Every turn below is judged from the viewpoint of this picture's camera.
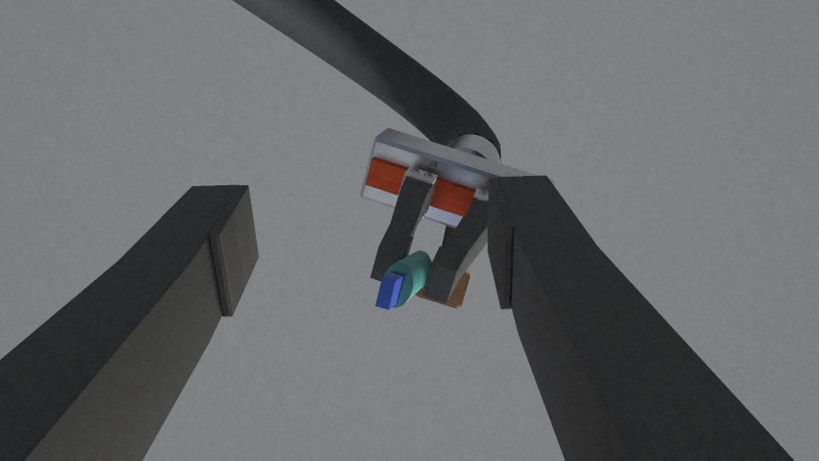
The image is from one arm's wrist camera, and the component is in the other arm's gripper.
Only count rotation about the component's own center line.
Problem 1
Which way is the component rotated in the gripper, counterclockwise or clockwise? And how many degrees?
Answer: 4° counterclockwise
